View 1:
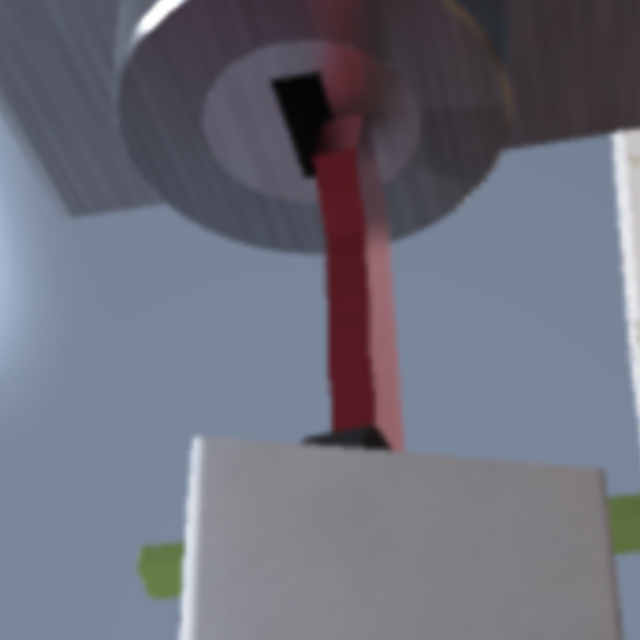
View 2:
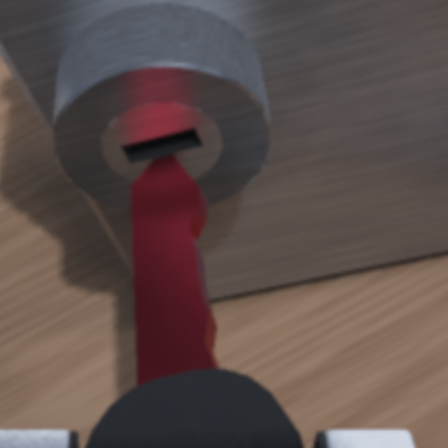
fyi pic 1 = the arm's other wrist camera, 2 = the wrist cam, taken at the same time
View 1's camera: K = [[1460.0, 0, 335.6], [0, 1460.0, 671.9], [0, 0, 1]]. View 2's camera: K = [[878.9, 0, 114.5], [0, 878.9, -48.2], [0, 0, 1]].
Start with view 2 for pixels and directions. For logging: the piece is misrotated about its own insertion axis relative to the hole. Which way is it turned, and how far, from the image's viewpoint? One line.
counterclockwise 3 degrees

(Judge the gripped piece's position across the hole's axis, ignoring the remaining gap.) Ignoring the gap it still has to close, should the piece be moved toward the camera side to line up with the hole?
Yes

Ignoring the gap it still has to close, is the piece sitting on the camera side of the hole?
No

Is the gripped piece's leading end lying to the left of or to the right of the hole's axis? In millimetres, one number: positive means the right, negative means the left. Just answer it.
0.5

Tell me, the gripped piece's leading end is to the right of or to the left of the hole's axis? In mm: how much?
Right, 0.5 mm

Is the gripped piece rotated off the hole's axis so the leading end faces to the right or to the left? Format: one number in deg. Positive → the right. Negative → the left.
-1

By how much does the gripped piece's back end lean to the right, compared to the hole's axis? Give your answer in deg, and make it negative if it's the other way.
1

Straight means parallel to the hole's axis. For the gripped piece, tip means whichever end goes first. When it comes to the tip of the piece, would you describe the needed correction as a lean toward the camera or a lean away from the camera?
Away

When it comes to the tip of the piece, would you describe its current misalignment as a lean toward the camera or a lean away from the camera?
Toward
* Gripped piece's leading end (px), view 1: [348, 131]
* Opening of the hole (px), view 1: [311, 127]
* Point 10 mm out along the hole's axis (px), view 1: [309, 244]
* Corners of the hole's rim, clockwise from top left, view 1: [269, 78], [320, 69], [351, 171], [304, 179]
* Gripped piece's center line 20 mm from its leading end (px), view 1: [363, 374]
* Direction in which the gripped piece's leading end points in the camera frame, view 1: [-0.04, -0.91, 0.41]
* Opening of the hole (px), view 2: [161, 145]
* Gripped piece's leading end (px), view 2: [166, 163]
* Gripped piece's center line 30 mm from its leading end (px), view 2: [185, 412]
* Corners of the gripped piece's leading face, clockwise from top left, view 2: [152, 160], [172, 154], [180, 167], [160, 172]
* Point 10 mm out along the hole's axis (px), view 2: [165, 212]
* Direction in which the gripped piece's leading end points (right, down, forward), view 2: [-0.01, -0.62, 0.79]
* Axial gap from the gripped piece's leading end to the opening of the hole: 0.7 mm
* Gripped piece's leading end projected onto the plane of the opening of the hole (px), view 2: [166, 159]
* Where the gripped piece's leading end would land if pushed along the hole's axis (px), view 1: [348, 123]

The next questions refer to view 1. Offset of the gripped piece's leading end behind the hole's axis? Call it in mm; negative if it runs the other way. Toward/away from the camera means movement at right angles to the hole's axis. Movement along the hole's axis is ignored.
-0.4

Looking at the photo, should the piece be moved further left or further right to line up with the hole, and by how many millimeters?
Further left, 2.5 mm

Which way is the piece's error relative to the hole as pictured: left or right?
Right
